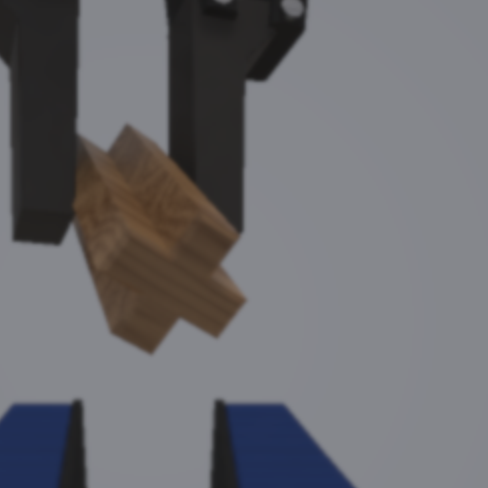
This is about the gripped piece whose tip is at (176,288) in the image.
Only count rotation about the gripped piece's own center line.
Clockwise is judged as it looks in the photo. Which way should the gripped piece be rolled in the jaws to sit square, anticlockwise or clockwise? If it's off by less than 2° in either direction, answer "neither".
anticlockwise

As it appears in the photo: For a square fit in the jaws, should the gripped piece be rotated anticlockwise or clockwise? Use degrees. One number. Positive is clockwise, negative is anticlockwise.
-26
